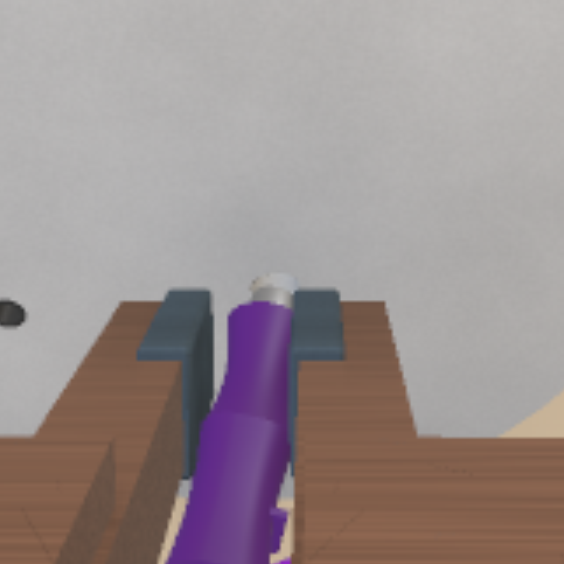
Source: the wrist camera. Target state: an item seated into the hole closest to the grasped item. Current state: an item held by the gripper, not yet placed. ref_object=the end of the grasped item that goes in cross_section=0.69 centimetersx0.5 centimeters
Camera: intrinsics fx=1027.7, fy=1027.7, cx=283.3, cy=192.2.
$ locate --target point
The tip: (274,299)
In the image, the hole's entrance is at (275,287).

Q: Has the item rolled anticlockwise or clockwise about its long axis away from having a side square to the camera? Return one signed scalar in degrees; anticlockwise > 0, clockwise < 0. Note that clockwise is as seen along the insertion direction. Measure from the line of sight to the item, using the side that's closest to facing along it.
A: -1

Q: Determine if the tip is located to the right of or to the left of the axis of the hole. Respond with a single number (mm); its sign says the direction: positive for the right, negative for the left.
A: -0.1

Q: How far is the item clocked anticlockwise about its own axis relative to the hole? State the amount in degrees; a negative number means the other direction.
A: -18

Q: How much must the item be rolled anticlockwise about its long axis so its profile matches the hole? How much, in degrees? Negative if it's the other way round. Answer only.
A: +18

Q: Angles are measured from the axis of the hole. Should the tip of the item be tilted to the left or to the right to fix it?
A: The tip should be tilted to the left.

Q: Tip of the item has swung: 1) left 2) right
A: 2

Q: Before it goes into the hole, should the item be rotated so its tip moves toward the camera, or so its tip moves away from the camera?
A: It should be rotated so its tip moves toward the camera.

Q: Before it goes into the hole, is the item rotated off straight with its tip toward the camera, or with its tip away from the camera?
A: It's rotated with its tip away from the camera.

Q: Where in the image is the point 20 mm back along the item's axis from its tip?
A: (255,392)

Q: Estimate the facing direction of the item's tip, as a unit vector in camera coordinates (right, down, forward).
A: [0.12, -0.53, 0.84]

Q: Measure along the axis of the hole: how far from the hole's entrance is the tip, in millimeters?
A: 2.6 mm

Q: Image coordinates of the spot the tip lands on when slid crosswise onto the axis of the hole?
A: (275,299)

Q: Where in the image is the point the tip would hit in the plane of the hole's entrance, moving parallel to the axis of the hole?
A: (274,287)

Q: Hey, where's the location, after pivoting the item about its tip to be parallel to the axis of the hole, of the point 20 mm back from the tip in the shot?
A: (271,401)
